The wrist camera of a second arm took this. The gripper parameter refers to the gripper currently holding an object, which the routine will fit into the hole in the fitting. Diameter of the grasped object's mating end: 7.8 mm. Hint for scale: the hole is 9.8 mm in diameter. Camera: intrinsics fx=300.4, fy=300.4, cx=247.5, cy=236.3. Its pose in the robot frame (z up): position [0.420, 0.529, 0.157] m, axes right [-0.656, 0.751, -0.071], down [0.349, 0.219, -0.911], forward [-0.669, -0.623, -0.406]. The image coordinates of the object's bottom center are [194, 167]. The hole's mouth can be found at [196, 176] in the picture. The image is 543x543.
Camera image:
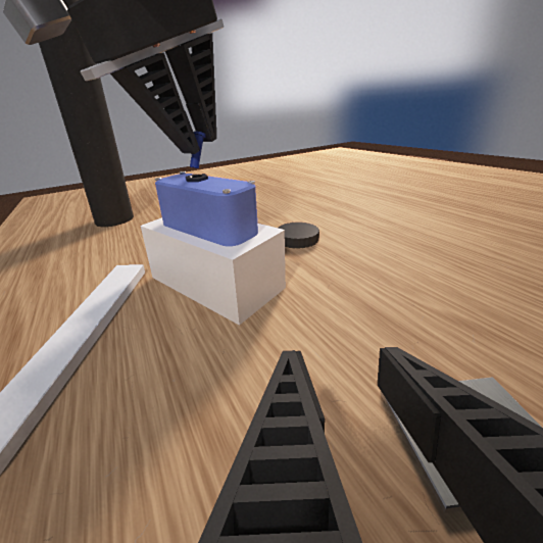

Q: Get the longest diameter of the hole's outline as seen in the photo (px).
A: 11 px
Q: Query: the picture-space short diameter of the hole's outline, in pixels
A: 2 px
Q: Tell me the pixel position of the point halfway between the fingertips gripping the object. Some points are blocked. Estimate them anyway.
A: [200, 145]
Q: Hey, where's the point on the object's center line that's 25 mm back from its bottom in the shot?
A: [198, 138]
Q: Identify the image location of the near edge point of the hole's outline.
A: [196, 177]
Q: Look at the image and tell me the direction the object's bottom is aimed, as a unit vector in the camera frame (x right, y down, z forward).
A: [-0.18, 0.98, 0.10]
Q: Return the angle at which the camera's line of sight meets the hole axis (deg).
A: 78 degrees
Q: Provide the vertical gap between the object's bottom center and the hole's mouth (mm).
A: 7.2 mm
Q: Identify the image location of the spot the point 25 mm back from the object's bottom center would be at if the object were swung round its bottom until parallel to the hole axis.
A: [189, 137]
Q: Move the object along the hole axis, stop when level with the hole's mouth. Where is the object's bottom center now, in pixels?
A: [195, 175]
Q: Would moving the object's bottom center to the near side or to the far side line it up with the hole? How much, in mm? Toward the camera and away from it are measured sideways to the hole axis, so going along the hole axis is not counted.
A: Hard to tell from this view: probably between 15.0 mm to the near side and 3.0 mm to the far side. I'd look again from closer, or from another side.
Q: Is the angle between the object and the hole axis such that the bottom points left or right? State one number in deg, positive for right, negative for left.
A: -17
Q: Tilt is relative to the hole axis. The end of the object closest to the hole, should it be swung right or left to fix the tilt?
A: It should be swung right.
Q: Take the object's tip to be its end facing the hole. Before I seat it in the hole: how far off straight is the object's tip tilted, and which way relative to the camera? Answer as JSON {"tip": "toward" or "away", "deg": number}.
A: {"tip": "toward", "deg": 16}
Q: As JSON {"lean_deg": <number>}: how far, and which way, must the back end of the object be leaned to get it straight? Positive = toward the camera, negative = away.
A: {"lean_deg": 16}
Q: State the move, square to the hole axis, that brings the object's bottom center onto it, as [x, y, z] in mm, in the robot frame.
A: [0.0, 1.5, 0.0]
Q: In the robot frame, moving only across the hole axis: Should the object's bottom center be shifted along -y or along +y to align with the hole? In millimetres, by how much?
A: +y, 1.5 mm
